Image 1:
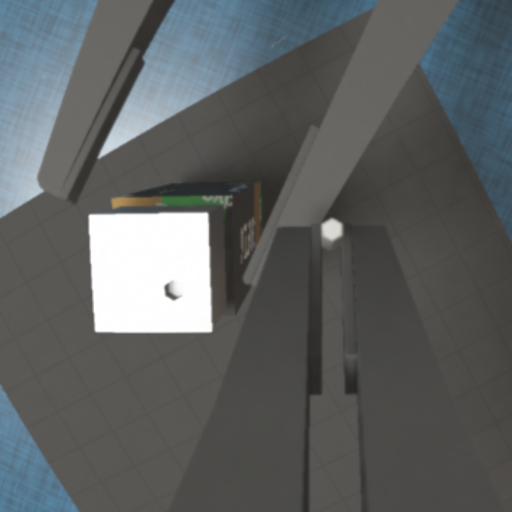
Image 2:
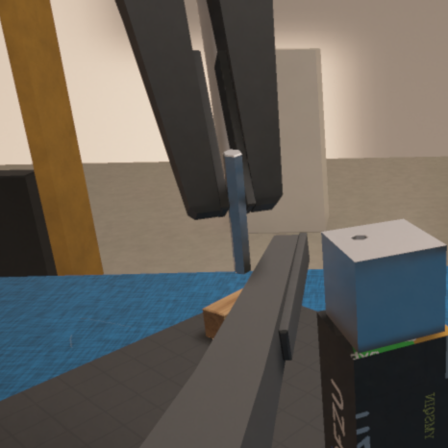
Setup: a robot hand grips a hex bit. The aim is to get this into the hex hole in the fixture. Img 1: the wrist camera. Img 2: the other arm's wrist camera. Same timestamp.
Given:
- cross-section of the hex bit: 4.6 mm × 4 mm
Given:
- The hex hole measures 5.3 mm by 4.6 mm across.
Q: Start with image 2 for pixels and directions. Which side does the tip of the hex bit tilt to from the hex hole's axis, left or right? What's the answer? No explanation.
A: Left

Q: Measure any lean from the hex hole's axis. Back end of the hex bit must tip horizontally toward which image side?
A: Left

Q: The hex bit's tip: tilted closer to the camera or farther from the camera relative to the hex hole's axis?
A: Farther

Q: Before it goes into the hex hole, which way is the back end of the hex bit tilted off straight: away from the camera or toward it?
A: The back end is tilted 11° toward the camera.

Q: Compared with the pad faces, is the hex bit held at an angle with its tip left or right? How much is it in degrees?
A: Right, 1°

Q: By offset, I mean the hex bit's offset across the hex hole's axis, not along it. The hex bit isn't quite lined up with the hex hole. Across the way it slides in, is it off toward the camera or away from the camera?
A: toward

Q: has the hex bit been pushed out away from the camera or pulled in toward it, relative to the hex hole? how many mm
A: pulled in toward the camera, 21.5 mm

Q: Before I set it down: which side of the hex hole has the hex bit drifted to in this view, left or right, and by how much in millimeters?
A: Left, 33.4 millimeters

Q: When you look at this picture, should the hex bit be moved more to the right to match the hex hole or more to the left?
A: right
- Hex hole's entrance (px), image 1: [173, 290]
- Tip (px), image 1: [330, 241]
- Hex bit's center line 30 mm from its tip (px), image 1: [332, 230]
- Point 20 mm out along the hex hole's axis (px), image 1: [155, 307]
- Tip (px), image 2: [242, 270]
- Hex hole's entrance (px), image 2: [359, 237]
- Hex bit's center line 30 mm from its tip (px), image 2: [233, 164]
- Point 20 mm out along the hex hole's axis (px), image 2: [357, 173]
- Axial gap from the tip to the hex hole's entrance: 0.5 mm
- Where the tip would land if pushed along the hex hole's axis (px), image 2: [242, 272]
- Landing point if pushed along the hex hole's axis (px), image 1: [330, 241]

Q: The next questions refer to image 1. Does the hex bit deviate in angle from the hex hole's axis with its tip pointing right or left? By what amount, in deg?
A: Left, 1°
